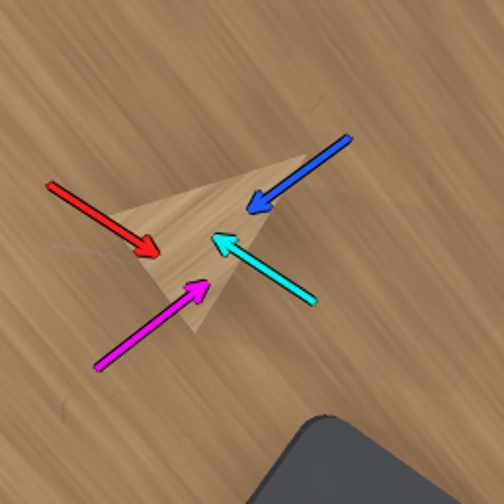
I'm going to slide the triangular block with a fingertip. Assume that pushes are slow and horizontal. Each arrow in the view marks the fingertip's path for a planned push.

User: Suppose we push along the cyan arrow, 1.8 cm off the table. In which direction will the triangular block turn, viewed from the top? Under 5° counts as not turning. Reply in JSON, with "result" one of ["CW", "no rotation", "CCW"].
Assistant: {"result": "CCW"}
